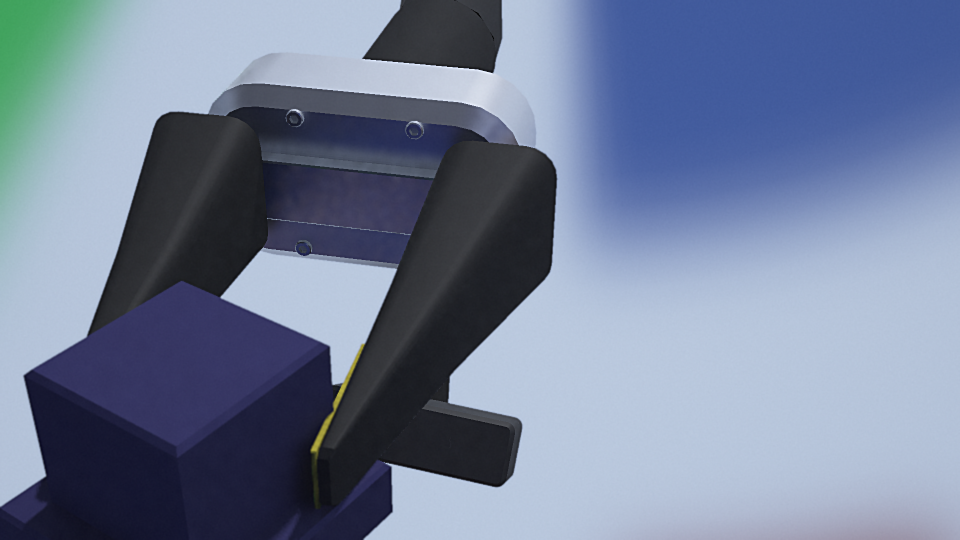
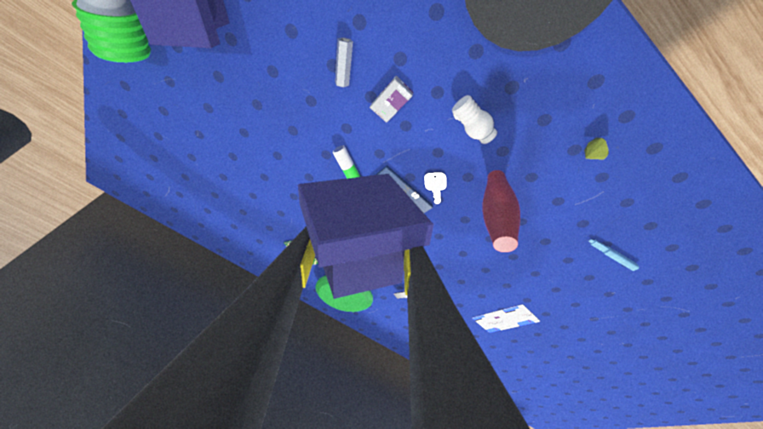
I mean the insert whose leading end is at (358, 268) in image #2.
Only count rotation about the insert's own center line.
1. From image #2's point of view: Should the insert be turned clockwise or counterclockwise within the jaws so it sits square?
Clockwise
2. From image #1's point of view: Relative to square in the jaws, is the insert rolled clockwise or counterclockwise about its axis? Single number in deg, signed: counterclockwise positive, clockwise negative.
-23
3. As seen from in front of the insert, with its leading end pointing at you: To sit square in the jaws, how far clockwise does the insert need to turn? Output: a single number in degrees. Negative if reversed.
-23
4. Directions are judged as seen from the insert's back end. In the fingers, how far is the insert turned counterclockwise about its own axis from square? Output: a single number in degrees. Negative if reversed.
23
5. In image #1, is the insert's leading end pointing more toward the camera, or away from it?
Toward
